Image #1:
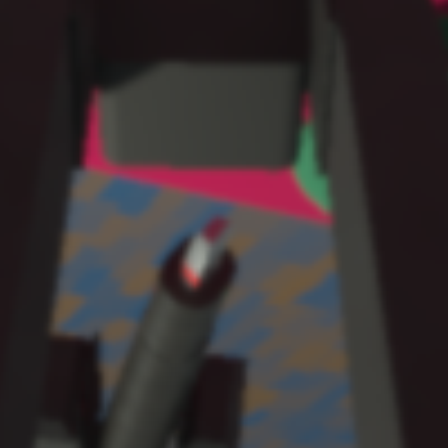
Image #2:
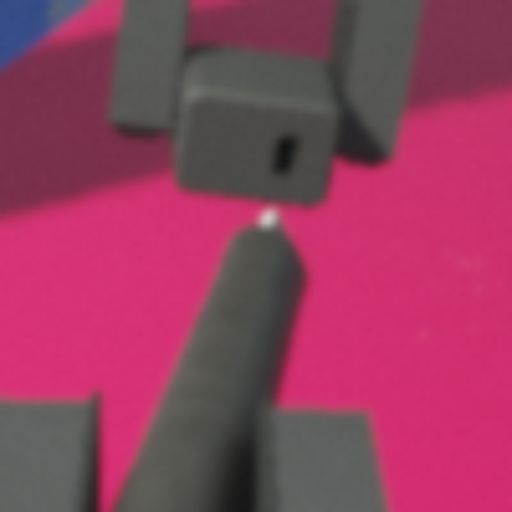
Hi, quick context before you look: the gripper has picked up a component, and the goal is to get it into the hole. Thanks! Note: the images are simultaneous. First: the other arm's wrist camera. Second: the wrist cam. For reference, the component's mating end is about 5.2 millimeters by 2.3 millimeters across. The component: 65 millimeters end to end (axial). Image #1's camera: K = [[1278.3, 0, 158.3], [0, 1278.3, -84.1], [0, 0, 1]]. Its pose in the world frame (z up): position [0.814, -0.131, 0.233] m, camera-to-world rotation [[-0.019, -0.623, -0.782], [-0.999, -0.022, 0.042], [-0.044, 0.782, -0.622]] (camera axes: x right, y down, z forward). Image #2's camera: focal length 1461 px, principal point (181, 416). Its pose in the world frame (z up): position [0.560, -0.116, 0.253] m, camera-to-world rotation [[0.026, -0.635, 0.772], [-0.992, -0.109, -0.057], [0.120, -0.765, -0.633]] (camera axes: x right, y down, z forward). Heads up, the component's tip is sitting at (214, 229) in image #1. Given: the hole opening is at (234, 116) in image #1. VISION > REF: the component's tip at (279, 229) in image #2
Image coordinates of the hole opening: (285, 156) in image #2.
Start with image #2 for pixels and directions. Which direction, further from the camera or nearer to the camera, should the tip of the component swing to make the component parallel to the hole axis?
nearer
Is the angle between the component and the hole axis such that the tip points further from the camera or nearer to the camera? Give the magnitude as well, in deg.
2.5° further
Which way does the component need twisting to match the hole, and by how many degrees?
Clockwise, 35.2°
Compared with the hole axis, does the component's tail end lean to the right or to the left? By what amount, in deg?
10.2° left
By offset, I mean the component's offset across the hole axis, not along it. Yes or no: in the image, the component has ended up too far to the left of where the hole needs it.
Yes
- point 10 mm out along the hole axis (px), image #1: (232, 176)
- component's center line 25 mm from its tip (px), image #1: (172, 337)
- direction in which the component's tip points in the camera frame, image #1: [0.17, -0.69, -0.70]
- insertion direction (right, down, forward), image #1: [-0.01, -0.71, -0.71]
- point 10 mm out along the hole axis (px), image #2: (289, 193)
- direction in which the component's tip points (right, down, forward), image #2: [0.19, -0.52, 0.83]
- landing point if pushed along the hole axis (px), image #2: (271, 154)
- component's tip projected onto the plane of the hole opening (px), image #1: (217, 117)
